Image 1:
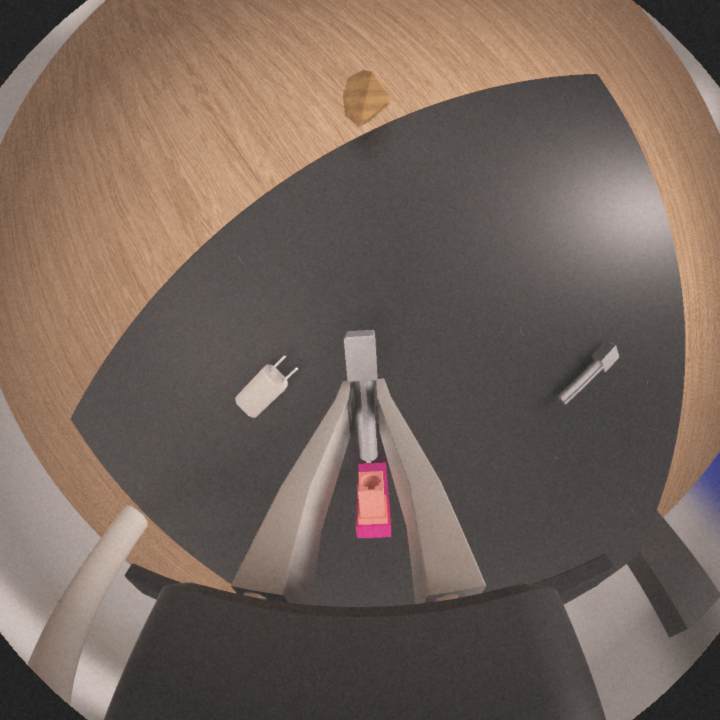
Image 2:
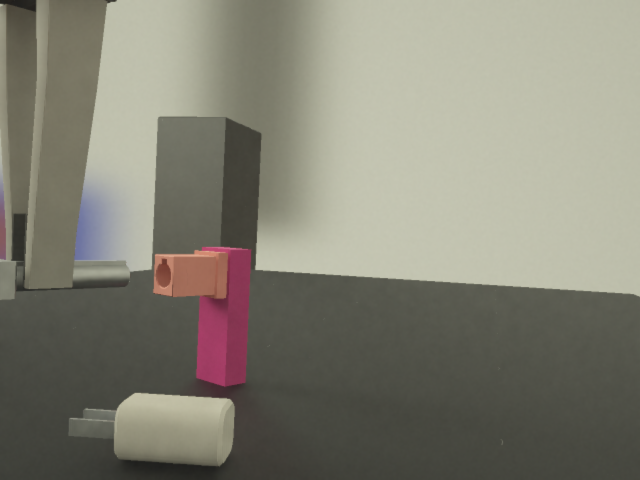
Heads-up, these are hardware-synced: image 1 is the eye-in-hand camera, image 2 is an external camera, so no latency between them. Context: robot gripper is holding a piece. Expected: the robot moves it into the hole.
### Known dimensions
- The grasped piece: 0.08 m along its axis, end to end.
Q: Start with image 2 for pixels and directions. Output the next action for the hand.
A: It's lined up and straight, so slide it straight in.
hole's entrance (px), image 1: (370, 480)
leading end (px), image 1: (368, 456)
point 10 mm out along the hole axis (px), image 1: (370, 470)
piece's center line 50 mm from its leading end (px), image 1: (363, 386)
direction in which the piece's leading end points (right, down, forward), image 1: [0.07, 0.95, 0.31]
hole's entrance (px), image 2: (163, 275)
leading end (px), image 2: (124, 275)
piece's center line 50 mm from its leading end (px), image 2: (22, 278)
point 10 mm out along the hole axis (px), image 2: (146, 275)
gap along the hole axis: 22.5 mm
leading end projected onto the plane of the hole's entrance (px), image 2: (163, 274)
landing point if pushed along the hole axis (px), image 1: (370, 481)
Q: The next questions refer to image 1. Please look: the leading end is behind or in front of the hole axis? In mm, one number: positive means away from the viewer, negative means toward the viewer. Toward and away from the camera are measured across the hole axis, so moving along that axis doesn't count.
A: -0.5
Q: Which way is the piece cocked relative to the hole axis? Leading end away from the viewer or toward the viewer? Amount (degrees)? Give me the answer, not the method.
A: 0 degrees
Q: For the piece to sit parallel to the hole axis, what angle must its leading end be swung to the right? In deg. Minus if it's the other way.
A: 0
